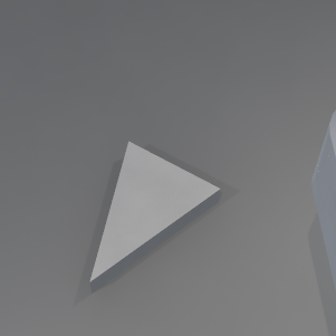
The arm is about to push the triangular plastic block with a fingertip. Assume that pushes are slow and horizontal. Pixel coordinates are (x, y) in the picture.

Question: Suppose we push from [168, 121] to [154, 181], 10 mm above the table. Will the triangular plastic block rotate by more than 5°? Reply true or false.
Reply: false
